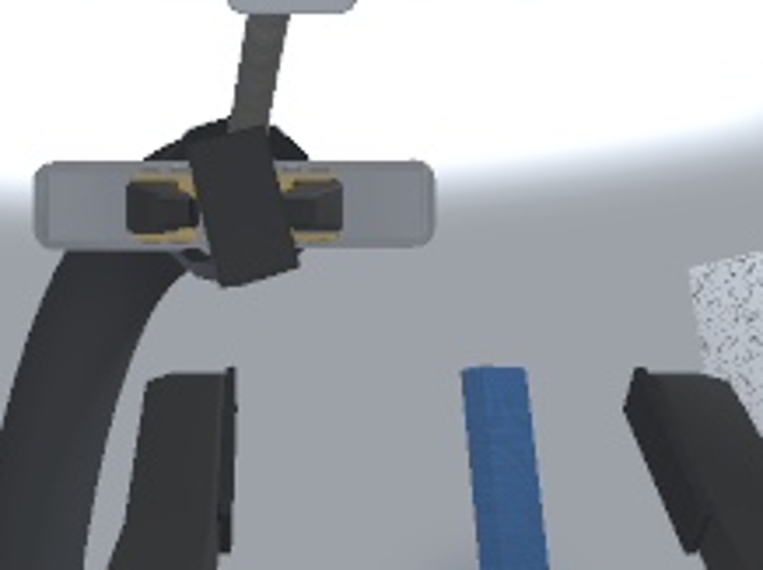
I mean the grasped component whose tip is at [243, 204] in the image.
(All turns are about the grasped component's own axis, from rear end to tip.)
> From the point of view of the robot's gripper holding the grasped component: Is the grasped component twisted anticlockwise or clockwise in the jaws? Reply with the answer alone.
Clockwise

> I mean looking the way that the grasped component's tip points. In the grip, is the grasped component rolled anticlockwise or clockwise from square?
Clockwise
